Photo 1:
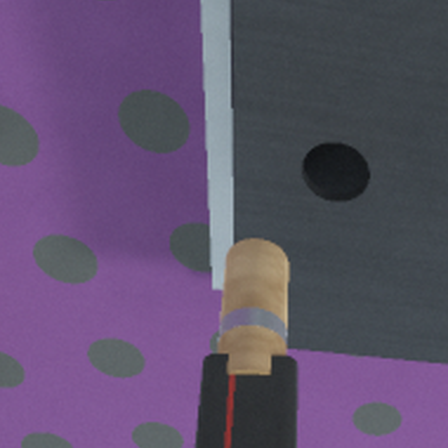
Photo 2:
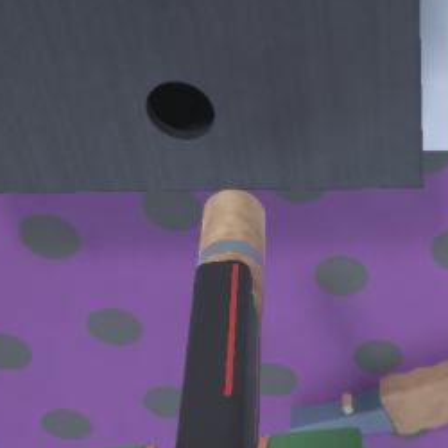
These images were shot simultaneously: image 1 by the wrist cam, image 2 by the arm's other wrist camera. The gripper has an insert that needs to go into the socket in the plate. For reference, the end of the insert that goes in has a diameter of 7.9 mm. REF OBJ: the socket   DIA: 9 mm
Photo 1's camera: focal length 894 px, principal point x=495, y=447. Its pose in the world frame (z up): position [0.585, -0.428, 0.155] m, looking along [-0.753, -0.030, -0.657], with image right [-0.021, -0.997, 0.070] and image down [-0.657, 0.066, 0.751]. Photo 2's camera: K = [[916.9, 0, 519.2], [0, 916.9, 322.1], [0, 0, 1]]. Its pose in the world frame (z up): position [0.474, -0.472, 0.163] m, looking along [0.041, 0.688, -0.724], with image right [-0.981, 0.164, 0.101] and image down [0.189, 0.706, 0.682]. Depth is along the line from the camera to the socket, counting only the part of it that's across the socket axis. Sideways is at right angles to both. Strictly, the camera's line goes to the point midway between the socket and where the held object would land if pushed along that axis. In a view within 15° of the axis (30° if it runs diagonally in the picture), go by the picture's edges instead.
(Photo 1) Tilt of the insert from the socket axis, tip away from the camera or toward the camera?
toward
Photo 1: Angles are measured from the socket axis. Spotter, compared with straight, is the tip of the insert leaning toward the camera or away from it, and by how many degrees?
Toward the camera, 5°
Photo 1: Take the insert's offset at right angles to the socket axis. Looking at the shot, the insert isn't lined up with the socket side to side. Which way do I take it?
Right
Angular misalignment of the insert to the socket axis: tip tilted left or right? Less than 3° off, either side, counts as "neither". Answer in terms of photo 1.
left
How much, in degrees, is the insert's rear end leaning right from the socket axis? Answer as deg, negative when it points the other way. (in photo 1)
4
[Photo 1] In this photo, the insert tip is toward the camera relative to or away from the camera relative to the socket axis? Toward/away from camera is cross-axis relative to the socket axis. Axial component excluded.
away
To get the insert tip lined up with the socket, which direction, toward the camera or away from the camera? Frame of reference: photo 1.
toward
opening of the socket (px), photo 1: x=336, y=172
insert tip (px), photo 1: x=257, y=260
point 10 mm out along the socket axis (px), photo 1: x=332, y=216
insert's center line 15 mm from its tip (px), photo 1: x=252, y=348
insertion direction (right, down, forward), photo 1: [-0.07, -0.75, 0.66]
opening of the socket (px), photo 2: x=180, y=111
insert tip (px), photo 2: x=234, y=213
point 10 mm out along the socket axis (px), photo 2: x=167, y=151
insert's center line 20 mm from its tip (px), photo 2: x=228, y=303
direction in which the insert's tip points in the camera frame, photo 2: [-0.20, -0.63, 0.75]
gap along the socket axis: 11.4 mm
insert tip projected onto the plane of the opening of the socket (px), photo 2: x=244, y=166
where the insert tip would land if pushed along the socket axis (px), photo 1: x=266, y=209
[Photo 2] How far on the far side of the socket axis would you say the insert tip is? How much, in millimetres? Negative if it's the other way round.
5.8
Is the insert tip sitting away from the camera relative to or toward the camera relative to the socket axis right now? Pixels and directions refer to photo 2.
away
